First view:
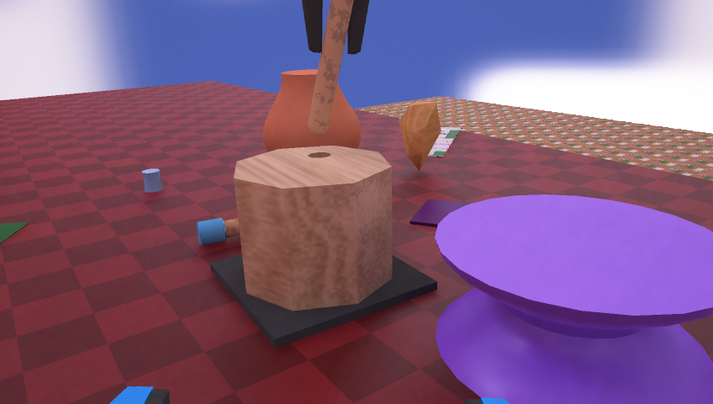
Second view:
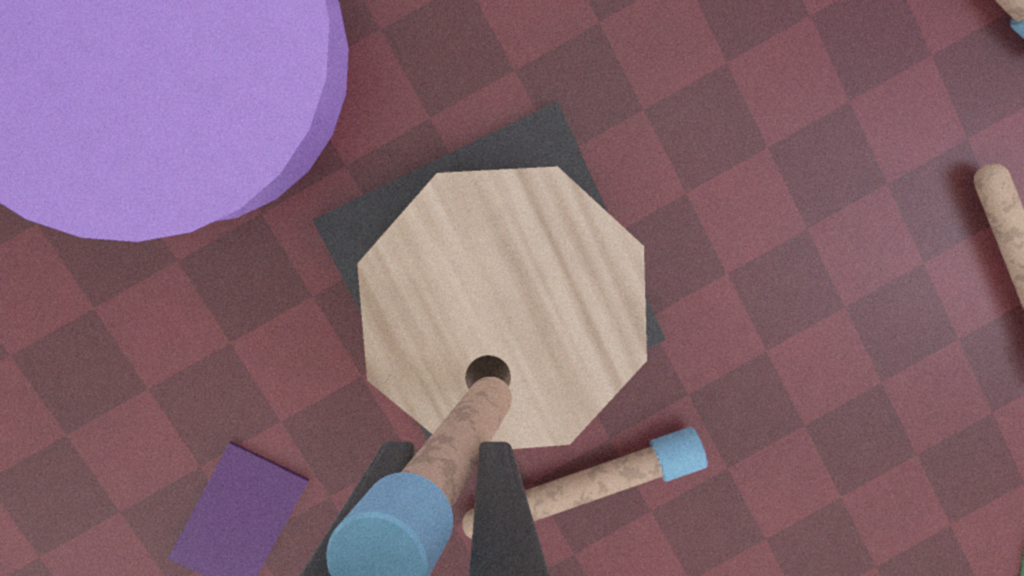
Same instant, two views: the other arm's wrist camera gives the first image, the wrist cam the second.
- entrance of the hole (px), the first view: (319, 155)
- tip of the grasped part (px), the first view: (316, 134)
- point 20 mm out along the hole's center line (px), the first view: (317, 113)
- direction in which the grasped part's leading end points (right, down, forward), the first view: [-0.21, 0.93, 0.31]
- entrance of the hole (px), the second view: (488, 377)
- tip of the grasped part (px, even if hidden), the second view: (494, 393)
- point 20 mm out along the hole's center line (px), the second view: (492, 401)
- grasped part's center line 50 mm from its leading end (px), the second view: (436, 475)
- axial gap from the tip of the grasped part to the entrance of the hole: 9.8 mm
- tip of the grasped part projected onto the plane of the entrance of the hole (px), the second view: (491, 381)
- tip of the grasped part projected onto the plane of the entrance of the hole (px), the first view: (317, 154)

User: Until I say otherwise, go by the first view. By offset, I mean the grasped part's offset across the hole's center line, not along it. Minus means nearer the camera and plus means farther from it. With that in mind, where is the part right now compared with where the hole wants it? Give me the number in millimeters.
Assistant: +1.0 mm

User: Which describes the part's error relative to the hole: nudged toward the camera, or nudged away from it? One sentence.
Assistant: It's nudged away from the camera.

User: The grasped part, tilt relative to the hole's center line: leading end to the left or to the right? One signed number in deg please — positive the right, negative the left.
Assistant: -14

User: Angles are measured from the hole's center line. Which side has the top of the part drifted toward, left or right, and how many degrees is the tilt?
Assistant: Right, 14°

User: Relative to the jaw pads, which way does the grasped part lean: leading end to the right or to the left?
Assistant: left

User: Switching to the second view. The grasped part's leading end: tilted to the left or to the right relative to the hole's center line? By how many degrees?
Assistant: right, 14°
